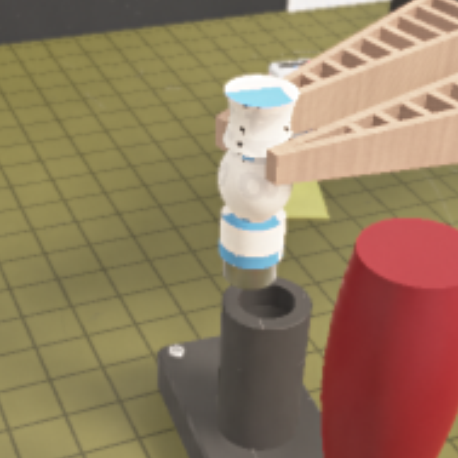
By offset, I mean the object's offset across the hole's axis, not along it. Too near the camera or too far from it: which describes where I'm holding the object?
Too near the camera.

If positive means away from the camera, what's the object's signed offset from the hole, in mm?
-5 mm

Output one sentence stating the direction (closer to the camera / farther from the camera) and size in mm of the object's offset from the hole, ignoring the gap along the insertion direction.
The object is 5 mm closer to the camera.

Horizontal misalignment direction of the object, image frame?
left

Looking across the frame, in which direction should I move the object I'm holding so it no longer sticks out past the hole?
To the right.
